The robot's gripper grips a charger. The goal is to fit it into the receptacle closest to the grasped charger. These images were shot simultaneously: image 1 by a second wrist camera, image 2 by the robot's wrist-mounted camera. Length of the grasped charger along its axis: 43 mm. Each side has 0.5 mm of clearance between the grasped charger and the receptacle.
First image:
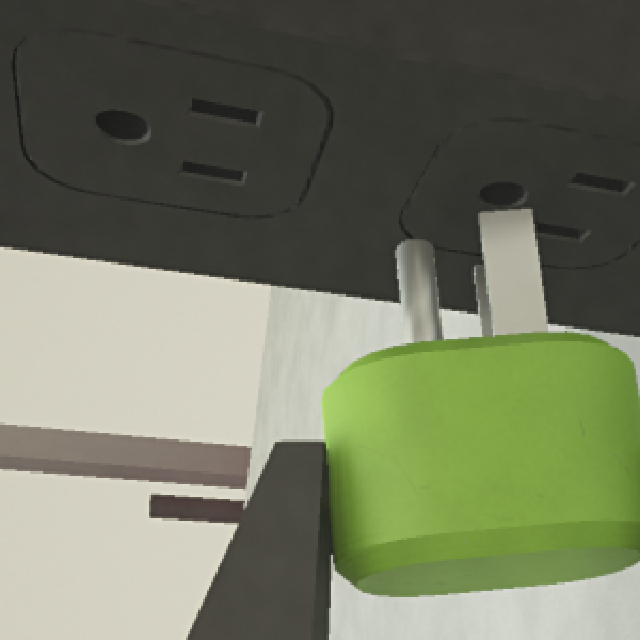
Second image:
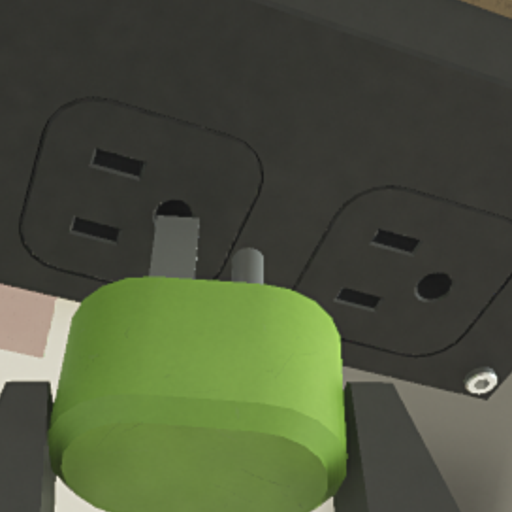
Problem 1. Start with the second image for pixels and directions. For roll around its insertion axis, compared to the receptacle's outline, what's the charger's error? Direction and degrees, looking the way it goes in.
Counterclockwise 17°

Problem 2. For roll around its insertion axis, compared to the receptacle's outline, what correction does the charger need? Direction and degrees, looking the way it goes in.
Clockwise 17°

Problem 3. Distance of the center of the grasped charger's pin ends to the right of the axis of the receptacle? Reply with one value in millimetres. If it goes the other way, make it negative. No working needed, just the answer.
+10.8

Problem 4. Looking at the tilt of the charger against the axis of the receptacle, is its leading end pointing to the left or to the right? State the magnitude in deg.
6° right

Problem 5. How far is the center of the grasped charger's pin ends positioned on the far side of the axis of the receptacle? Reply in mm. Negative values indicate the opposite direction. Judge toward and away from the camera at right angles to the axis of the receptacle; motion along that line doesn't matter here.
+4.1
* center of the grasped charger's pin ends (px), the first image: x=460, y=242
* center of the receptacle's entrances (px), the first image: x=543, y=203
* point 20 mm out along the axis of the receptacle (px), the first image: x=547, y=345
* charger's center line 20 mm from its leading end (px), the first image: x=477, y=389
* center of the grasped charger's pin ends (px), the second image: x=210, y=255
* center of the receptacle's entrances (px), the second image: x=138, y=207
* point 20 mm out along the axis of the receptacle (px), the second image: x=138, y=291
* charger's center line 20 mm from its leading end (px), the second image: x=203, y=347
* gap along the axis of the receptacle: 7.5 mm
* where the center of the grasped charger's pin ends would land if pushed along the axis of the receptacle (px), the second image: x=207, y=225
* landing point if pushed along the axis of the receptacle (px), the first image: x=460, y=189

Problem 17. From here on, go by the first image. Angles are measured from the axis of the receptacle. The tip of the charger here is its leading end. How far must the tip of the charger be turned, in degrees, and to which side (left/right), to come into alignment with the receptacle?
6 degrees, right

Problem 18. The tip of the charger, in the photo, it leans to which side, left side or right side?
left
